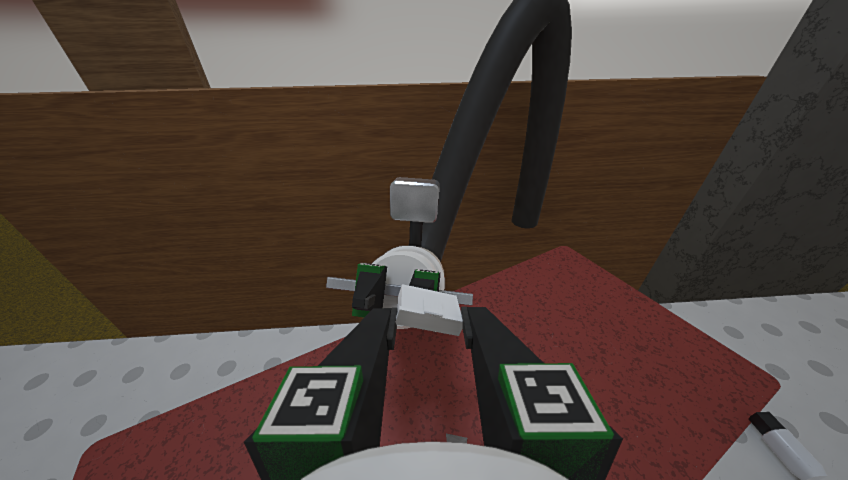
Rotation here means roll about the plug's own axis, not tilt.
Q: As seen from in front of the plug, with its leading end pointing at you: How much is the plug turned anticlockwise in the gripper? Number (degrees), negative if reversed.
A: 18

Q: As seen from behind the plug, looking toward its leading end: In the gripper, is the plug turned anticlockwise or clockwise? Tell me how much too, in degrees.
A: 18 degrees clockwise
